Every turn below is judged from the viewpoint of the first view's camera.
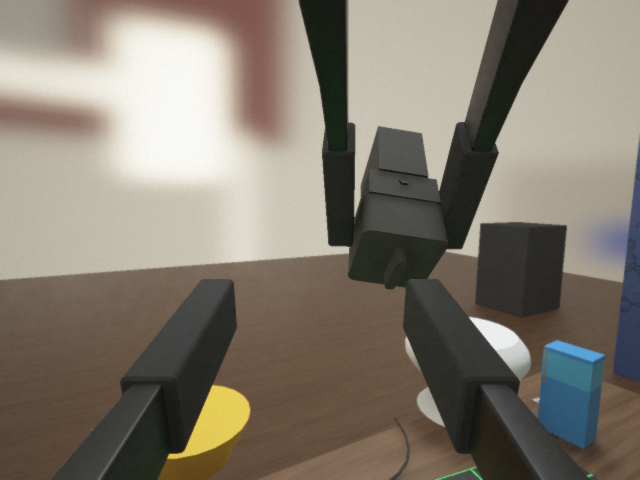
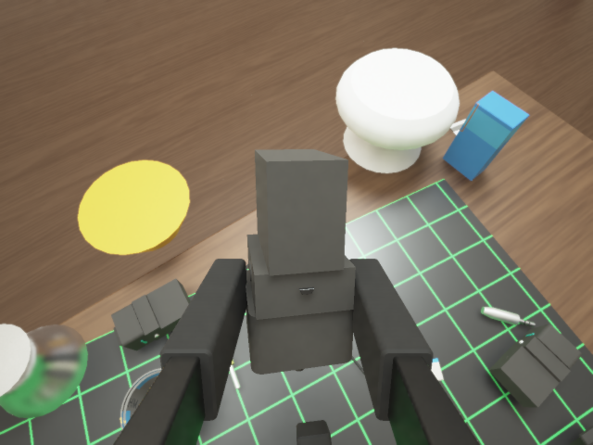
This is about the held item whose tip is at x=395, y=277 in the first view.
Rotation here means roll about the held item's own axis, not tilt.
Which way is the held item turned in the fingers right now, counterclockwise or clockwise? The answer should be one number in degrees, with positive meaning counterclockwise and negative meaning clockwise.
-11

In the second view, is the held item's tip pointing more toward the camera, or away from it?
Away
